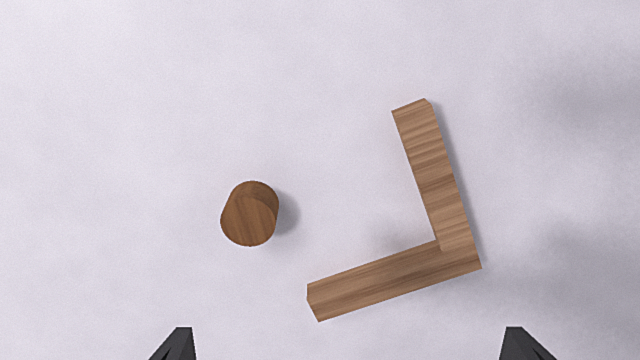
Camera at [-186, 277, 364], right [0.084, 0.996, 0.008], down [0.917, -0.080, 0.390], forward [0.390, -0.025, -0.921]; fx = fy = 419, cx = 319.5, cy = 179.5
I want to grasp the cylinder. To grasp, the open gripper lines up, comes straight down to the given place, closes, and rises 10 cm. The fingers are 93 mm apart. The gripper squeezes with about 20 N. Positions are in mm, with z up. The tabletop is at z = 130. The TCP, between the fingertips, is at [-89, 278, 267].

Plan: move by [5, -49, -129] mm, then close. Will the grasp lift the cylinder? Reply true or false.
true
